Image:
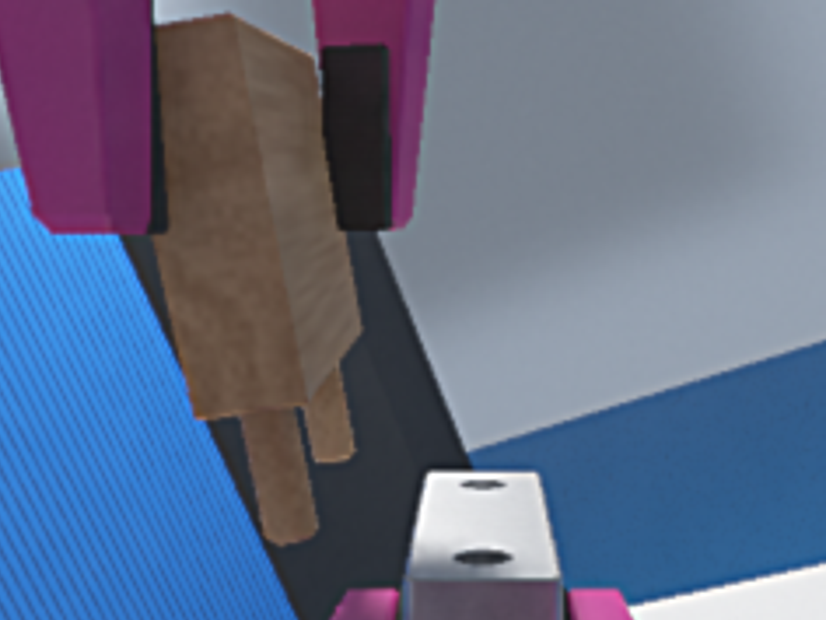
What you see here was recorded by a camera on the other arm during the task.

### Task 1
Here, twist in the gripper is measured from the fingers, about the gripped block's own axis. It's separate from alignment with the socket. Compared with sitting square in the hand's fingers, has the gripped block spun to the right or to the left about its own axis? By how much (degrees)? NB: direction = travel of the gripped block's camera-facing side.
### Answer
20 degrees right

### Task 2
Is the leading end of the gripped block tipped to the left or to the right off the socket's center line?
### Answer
right

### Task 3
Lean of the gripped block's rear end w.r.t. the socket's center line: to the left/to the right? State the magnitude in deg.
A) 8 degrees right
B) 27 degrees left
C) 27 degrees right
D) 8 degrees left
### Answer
D

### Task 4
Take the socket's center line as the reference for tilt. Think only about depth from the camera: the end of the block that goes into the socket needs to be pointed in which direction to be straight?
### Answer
Toward the camera

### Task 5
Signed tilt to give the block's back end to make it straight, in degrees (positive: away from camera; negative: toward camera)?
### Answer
+2°

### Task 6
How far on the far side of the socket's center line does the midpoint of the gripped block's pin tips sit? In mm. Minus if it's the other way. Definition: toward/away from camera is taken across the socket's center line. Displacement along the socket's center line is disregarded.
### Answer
7.7

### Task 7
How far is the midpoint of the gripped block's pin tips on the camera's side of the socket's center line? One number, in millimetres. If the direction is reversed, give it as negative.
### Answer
-7.7
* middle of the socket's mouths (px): x=483, y=516
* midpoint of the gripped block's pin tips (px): x=316, y=493
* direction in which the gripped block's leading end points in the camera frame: [0.14, 0.93, 0.33]
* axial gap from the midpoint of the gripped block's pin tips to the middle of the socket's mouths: 1.4 mm
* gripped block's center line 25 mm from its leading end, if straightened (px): x=307, y=282
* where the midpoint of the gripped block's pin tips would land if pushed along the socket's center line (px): x=316, y=504
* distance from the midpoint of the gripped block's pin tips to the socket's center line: 21.3 mm
